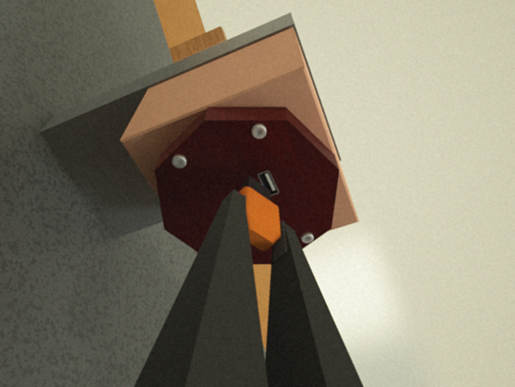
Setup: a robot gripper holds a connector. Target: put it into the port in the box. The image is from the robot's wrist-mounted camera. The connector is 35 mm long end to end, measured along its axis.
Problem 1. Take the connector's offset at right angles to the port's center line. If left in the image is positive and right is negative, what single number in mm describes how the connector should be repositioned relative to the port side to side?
-5.2 mm

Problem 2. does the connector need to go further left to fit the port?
no

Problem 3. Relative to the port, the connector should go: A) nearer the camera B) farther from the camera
B

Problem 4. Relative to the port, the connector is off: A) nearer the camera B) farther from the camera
A

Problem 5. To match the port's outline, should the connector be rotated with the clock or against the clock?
with

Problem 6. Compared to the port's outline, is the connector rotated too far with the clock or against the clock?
against
